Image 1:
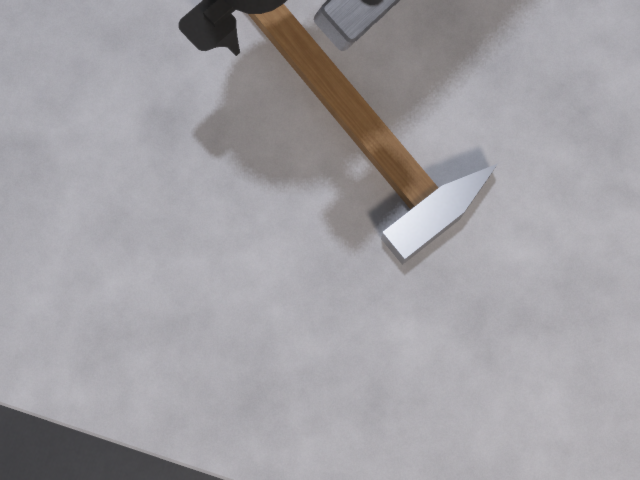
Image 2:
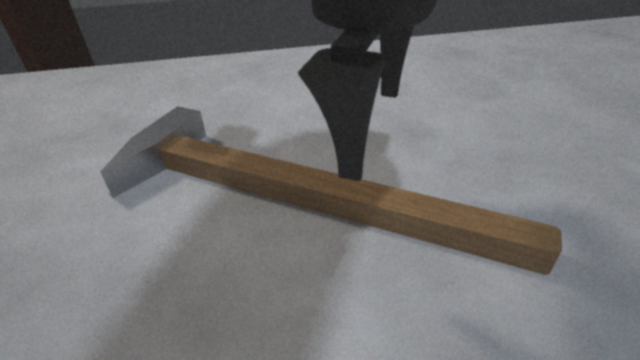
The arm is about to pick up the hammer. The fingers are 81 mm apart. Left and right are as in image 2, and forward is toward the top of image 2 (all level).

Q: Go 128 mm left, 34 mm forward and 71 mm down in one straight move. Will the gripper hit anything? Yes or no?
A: Yes
